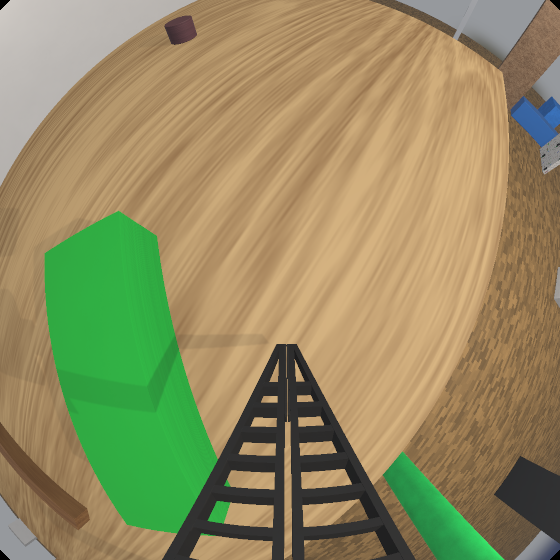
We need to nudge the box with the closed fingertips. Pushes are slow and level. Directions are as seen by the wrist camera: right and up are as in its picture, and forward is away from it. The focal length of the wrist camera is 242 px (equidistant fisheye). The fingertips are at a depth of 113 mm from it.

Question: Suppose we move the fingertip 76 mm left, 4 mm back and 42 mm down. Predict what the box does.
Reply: It slides, and turns clockwise by about 25° (seen from above).
